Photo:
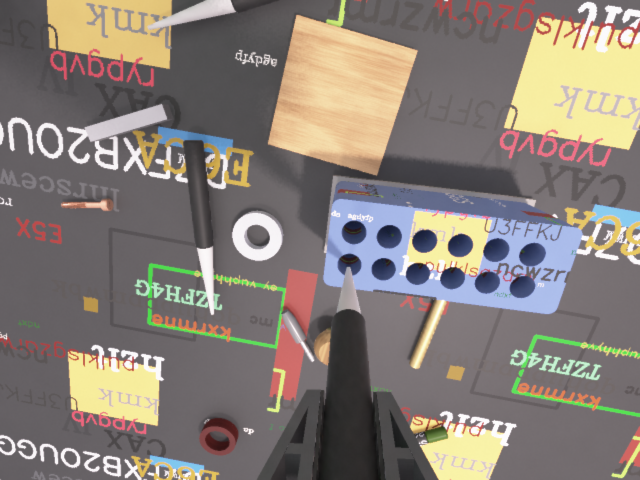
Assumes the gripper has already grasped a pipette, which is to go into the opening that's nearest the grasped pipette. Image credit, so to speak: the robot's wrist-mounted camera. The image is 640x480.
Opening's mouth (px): [349, 265]
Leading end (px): [348, 268]
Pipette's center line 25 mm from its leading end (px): [348, 293]
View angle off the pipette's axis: 22 deg
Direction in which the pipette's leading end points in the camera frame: [0.07, -0.31, 0.95]
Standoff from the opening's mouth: 6.1 mm
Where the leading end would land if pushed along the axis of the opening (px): [348, 263]
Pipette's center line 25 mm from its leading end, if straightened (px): [348, 293]

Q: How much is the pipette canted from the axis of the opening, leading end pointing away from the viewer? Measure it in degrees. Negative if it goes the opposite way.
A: 0
